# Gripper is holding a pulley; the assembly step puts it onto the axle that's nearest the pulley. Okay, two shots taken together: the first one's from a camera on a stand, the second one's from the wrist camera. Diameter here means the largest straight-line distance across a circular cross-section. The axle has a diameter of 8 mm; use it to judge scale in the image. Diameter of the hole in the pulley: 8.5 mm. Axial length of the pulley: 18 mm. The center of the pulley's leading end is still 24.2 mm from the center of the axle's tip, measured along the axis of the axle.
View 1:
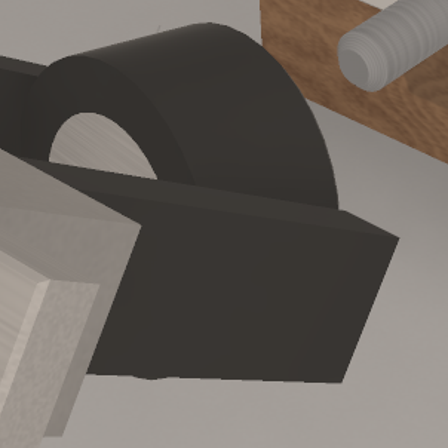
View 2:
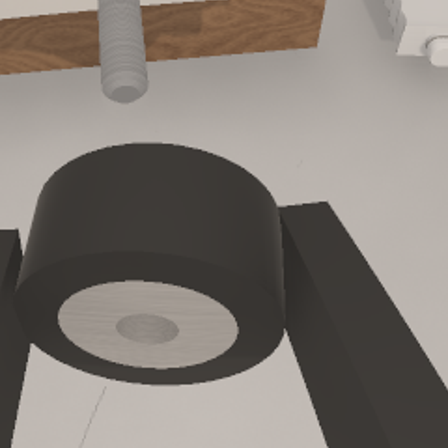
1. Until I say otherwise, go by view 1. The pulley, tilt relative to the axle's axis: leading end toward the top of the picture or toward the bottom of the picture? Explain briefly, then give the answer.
Leading end at (239, 178)
10 mm back along its center line: (169, 201)
If it were straight, that would be at (177, 219)
The difference has a component of 20.4 px toward the top of the picture
At about 8.96 px/mm, that's 20.4 / 8.96 = 2.3 mm
Its tail end leans asin(2.3 / 10) = 13° that way, so its leading end points toward the bottom of the picture
Answer: down
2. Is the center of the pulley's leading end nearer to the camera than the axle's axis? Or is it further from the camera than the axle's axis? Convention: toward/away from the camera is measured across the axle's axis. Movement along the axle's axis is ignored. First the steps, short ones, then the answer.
View 1: leading end at (239, 178), axle at (353, 67)
View 2: leading end at (157, 224), axle at (125, 94)
Let g be the gap along the axis, d the offset away from view 1's camera, and s the offset downward in view 1
s ≈ 3.5 mm
In view 1 it looks 17.8 mm out along the axis: 0.77 g + 0.63 d - 0.01 s = 17.8
In view 2 it looks 3.5 mm across the axis (right is positive): -0.69 d + 0.72 s = 3.5
Solving: g = 24.3 mm, d = -1.4 mm
Answer: nearer
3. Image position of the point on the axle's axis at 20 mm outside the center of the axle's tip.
(241, 140)
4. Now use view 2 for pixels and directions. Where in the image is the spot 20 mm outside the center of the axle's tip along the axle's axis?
(132, 197)
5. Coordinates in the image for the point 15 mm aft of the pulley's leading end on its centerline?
(149, 309)
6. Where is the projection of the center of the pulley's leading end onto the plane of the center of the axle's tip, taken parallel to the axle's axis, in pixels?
(146, 98)
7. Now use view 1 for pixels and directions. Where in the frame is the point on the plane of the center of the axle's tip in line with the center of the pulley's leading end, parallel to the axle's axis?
(375, 87)
